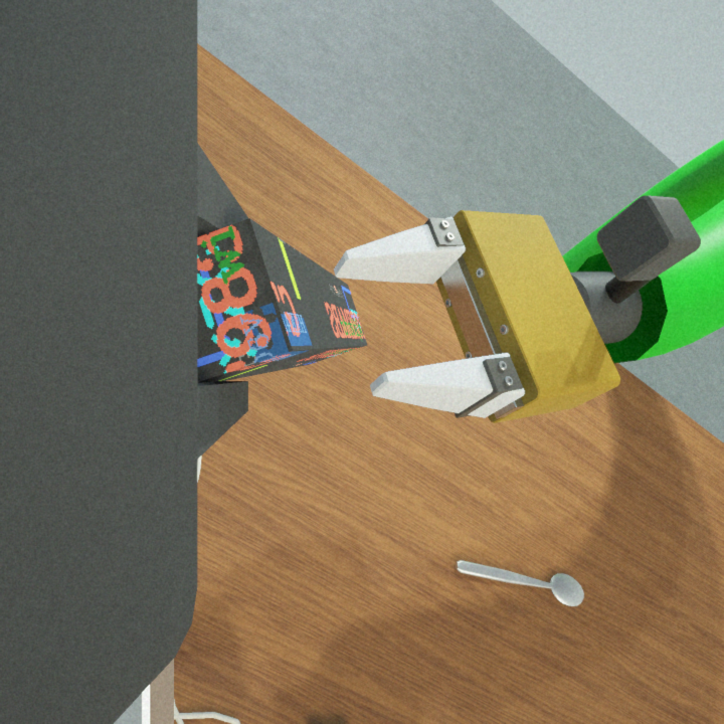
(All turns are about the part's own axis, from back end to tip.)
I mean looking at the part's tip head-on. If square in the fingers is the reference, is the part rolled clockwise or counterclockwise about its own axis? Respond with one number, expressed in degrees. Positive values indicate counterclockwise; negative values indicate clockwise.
-18
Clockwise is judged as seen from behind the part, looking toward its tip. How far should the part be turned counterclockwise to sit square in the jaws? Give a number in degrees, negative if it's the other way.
-18
